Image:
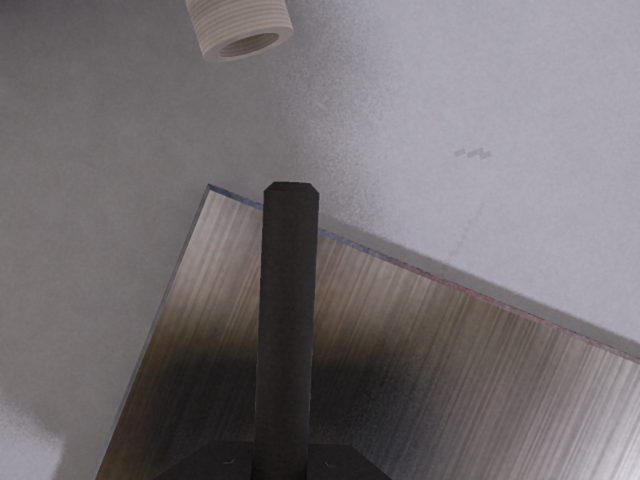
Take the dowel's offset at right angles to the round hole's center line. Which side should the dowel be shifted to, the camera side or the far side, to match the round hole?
The camera side, 1.6 mm.
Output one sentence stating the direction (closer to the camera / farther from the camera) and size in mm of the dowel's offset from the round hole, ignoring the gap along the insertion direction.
The dowel is 1.6 mm farther from the camera.
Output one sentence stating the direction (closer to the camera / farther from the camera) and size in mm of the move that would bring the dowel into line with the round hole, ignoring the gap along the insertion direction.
Move it 1.6 mm closer to the camera.
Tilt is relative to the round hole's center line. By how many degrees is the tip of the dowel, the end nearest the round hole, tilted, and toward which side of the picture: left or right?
20° to the right
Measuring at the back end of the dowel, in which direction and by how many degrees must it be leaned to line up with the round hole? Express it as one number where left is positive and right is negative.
-20°
